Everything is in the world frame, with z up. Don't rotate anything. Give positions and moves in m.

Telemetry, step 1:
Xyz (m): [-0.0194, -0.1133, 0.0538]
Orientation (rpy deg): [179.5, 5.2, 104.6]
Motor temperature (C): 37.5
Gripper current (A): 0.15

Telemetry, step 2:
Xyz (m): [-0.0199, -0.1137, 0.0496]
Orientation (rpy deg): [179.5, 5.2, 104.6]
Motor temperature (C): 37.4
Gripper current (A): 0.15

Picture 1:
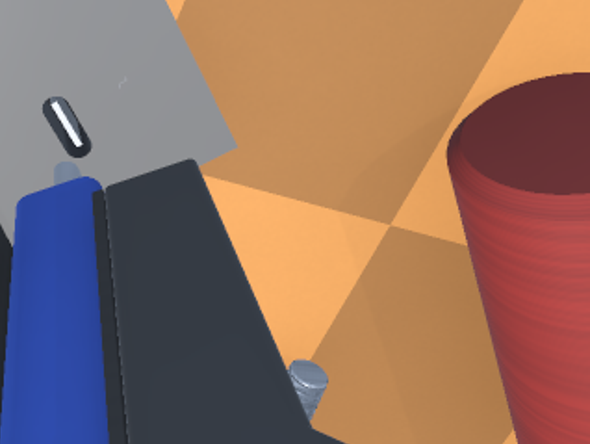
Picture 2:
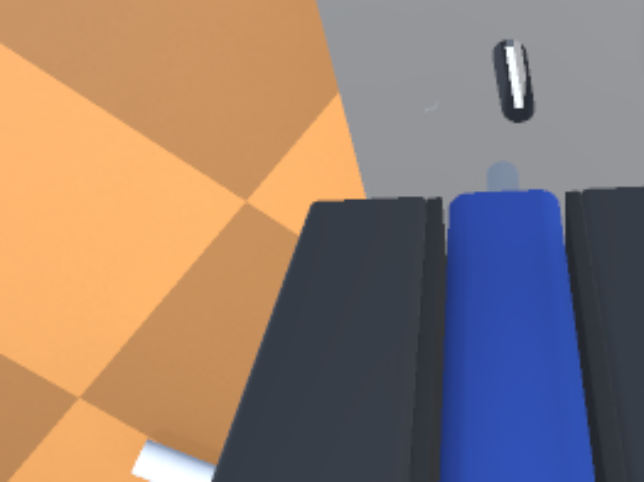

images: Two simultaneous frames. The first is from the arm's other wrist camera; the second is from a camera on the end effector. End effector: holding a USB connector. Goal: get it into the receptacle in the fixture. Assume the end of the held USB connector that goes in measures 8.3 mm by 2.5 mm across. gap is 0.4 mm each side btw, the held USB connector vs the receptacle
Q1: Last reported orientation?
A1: [179.5, 5.2, 104.6]

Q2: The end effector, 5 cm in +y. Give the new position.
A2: [-0.0199, -0.0637, 0.0496]

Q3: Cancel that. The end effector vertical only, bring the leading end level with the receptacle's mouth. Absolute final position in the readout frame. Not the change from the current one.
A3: [-0.0199, -0.1137, 0.0327]
